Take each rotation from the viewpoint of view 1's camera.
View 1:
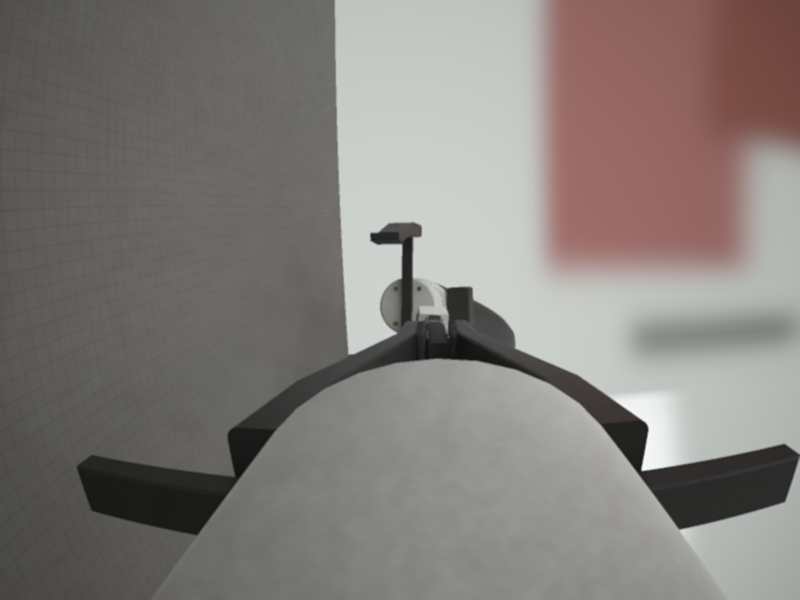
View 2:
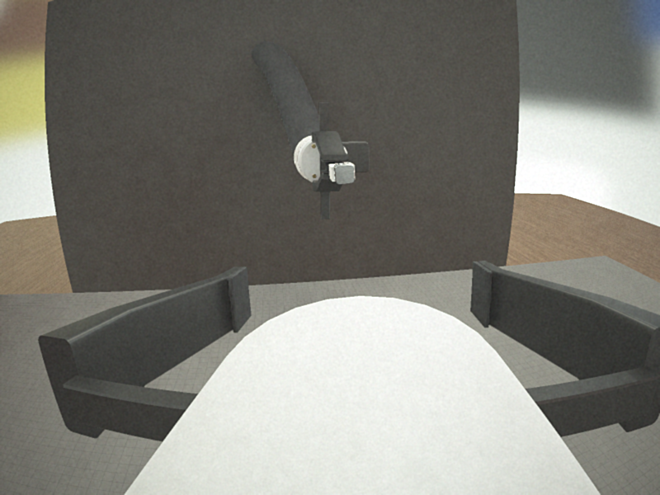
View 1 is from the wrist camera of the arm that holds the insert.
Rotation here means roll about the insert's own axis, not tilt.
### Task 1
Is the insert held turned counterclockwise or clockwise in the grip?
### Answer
clockwise

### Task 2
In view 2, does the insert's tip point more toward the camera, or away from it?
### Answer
toward
